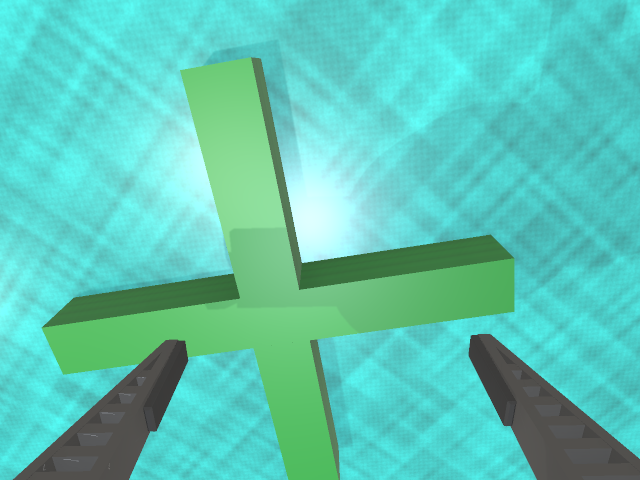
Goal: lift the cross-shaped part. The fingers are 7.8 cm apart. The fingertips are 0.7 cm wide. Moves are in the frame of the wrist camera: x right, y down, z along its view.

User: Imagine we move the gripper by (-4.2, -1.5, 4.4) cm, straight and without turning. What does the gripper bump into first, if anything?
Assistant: The cross-shaped part

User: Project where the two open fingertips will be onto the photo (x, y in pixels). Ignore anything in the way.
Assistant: (110, 282) and (316, 278)

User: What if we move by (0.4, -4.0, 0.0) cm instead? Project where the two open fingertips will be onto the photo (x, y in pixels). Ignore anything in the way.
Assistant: (201, 207) and (483, 200)
